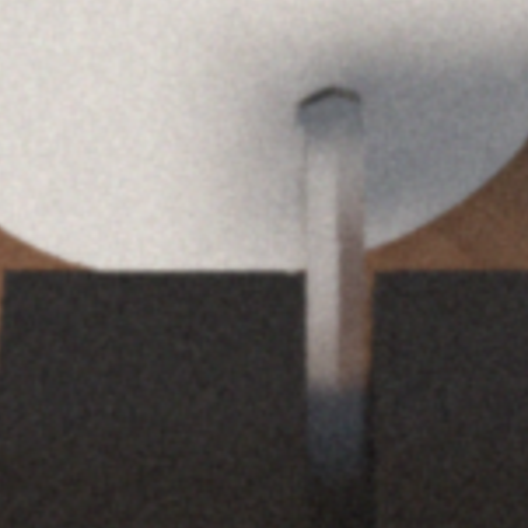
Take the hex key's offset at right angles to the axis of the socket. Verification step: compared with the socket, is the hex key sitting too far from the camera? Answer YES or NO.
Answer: NO

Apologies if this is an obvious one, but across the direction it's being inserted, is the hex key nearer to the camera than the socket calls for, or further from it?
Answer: nearer

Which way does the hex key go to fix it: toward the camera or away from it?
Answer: Away from the camera, 1.6 mm.

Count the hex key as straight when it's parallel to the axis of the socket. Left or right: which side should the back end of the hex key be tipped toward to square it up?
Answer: Right
